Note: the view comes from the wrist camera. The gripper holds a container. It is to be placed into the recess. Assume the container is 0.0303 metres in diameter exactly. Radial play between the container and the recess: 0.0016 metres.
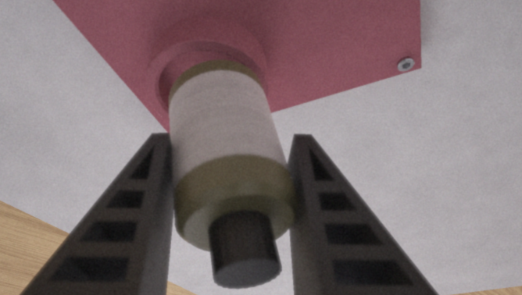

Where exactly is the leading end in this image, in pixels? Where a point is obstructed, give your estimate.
x=215, y=96
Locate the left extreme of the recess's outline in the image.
x=158, y=90
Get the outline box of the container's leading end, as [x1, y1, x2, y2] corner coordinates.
[175, 61, 255, 126]
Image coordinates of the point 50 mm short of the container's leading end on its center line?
x=240, y=231
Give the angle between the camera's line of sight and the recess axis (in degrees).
42 degrees
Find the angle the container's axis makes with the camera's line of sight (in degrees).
39 degrees
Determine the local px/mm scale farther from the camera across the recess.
2.2
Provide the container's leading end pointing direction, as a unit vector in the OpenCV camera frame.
[-0.13, -0.76, 0.63]
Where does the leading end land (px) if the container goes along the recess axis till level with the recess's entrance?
x=216, y=81
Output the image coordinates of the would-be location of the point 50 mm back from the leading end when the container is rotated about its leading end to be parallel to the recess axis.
x=209, y=239
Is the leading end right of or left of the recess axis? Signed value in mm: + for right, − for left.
3
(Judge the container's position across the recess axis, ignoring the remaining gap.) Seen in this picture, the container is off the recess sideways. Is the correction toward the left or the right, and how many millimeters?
Toward the left, 3 mm
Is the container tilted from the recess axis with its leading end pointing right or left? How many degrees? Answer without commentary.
Left, 8 degrees
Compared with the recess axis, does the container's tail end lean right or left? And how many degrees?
Right, 8 degrees
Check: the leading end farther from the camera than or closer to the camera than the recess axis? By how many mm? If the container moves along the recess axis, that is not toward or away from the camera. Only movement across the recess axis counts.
Closer, 6 mm
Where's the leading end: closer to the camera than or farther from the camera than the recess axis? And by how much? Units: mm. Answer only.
Closer, 6 mm
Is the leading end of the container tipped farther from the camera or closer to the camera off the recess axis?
Farther
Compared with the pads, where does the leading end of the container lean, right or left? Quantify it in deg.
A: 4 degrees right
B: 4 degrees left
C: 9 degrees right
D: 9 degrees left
D
